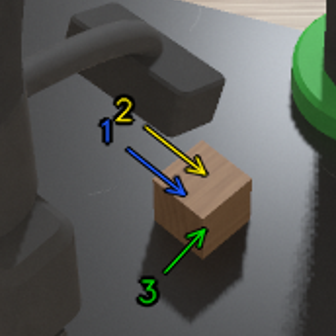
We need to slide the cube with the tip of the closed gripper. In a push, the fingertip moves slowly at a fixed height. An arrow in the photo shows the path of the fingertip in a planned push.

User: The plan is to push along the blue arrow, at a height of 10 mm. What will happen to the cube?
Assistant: It slides along with almost no turn.
